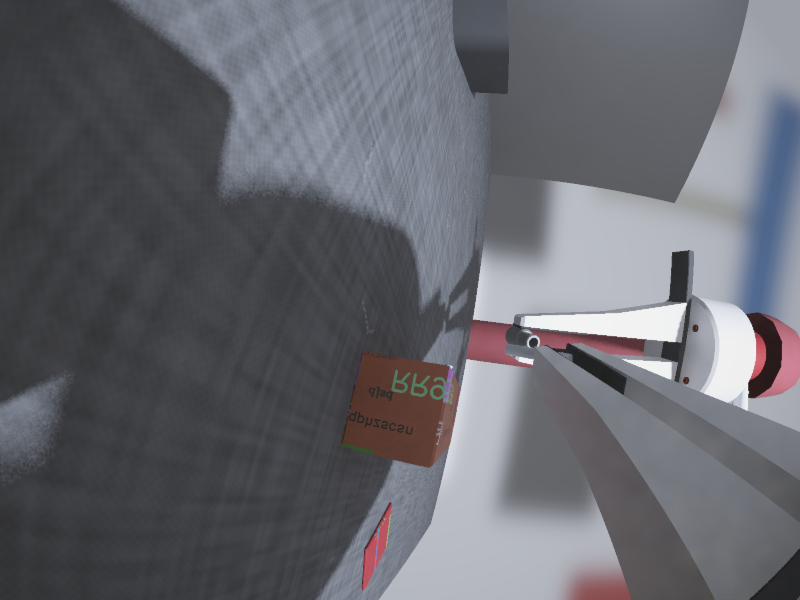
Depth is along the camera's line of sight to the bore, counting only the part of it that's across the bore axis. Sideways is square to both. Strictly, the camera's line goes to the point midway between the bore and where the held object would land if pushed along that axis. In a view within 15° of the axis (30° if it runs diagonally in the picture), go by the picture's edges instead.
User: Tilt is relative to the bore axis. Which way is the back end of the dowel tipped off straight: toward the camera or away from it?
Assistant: The back end is tipped away from the camera.
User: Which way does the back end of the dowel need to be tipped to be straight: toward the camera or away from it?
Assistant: The back end needs to be tipped toward the camera.
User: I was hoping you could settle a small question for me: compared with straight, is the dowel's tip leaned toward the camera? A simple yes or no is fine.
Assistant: Yes
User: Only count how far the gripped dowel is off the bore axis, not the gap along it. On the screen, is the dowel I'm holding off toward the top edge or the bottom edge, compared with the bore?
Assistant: bottom
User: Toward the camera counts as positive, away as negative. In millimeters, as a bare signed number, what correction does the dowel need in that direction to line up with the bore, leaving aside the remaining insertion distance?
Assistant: -13.2
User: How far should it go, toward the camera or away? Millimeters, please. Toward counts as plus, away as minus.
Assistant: -13.2 mm
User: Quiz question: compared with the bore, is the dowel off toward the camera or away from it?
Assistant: Toward it
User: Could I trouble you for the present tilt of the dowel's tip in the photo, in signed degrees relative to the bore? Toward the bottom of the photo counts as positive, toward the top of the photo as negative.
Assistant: +10.5°
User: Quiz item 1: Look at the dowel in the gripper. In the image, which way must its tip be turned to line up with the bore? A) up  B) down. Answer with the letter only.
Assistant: A
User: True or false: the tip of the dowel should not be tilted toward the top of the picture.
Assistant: False
